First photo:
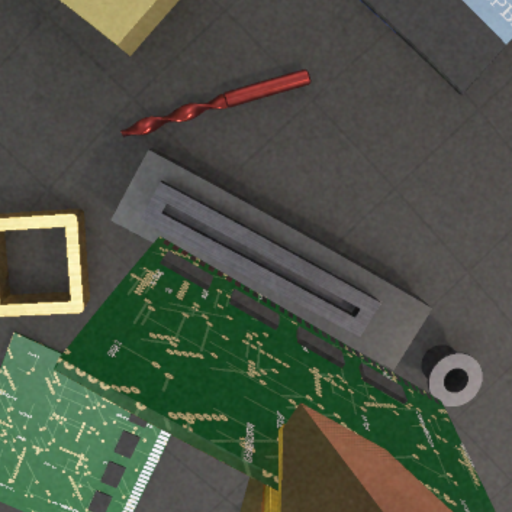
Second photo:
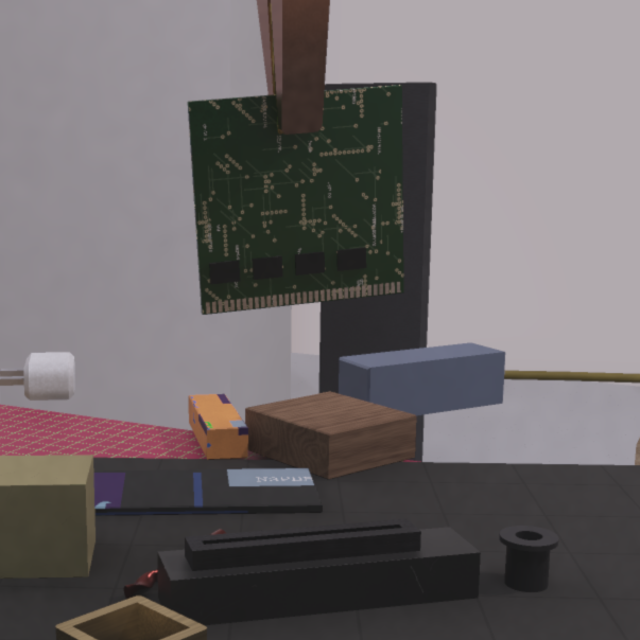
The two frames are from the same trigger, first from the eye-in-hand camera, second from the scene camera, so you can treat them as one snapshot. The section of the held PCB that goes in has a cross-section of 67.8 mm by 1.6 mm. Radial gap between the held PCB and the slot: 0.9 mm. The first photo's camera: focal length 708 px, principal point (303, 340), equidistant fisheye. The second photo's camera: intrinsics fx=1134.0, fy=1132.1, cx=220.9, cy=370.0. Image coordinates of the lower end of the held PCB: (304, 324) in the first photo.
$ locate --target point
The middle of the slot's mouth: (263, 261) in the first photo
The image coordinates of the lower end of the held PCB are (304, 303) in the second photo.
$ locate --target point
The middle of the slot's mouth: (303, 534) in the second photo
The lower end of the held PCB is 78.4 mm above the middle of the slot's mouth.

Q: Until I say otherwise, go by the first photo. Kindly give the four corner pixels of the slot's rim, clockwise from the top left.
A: (166, 203), (360, 308), (355, 318), (161, 213)
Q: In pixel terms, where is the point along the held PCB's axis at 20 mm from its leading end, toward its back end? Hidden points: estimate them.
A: (308, 360)
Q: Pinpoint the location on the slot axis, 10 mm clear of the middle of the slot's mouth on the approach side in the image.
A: (266, 268)
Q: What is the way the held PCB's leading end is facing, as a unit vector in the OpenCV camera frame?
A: [-0.03, -0.34, 0.94]
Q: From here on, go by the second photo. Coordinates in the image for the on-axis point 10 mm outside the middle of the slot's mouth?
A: (304, 506)
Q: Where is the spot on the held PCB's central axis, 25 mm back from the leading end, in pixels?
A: (301, 227)
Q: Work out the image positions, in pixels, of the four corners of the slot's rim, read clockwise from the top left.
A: (201, 540), (398, 524), (402, 527), (203, 544)
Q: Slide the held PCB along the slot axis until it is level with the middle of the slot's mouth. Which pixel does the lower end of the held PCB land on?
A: (300, 530)
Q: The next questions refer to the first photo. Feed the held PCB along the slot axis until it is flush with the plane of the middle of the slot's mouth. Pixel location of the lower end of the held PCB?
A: (269, 252)
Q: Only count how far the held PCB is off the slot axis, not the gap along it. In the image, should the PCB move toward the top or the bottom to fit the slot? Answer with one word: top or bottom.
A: bottom
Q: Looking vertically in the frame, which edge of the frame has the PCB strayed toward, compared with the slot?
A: The top edge
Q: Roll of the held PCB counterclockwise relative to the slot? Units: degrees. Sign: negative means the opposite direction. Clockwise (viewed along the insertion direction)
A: -1
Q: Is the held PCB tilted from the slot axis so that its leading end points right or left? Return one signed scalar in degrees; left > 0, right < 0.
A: -6
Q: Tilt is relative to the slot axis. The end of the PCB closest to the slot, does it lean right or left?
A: It leans right.
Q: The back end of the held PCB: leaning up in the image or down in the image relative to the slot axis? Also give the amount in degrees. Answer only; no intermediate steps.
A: 2 degrees down
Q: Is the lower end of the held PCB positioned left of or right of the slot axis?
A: Right
